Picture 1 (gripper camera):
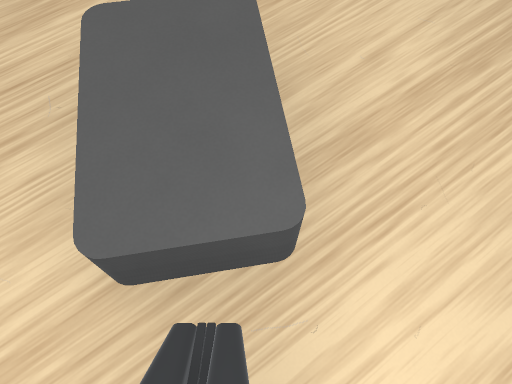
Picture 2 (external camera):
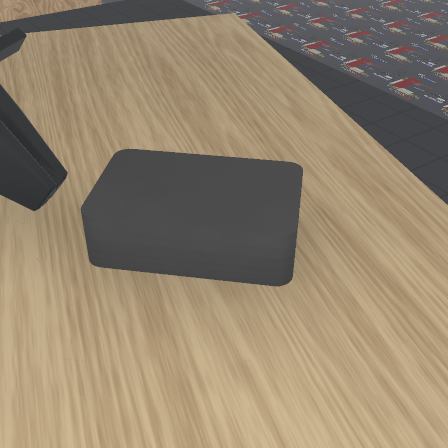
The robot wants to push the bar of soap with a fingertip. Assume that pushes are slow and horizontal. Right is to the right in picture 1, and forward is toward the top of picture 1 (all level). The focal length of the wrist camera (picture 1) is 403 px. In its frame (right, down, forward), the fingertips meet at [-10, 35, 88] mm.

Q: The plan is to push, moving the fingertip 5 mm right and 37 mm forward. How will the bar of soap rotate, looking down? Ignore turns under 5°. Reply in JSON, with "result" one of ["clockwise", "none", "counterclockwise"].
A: {"result": "counterclockwise"}

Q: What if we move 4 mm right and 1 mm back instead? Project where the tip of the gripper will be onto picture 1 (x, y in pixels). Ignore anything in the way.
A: [224, 357]
